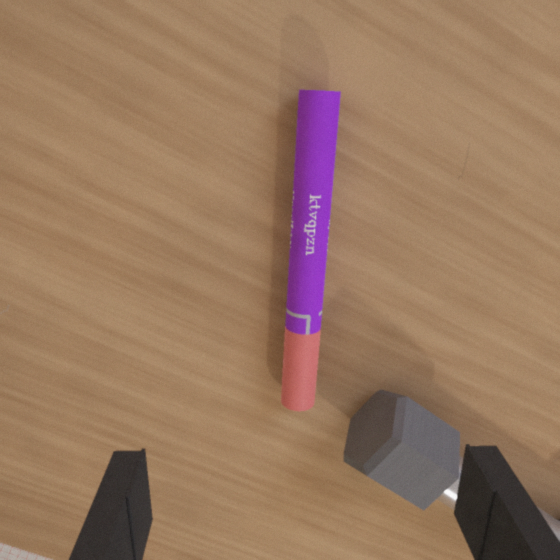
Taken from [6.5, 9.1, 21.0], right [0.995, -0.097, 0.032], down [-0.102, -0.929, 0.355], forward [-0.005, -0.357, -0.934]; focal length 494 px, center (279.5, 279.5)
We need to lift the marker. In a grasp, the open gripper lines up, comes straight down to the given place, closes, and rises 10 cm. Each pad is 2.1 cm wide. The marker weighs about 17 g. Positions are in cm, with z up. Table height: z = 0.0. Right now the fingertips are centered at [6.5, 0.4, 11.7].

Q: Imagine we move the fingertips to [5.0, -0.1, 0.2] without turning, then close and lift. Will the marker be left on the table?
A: No.

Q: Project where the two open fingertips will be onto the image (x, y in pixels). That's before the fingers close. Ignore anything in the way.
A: [172, 308] and [333, 308]

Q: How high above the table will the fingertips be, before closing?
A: 0.2 cm
